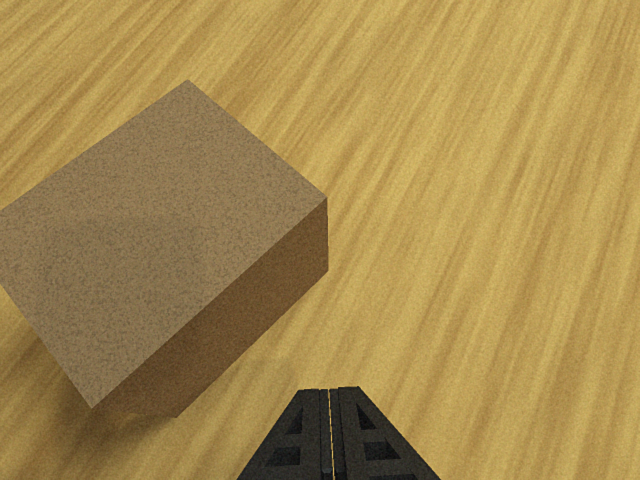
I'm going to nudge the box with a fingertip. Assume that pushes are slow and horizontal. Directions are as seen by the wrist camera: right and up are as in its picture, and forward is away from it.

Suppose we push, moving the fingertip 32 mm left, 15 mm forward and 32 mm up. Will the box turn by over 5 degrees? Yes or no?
No

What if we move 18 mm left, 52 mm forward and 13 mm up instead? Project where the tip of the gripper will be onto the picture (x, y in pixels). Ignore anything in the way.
[276, 315]

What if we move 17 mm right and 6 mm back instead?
[406, 421]
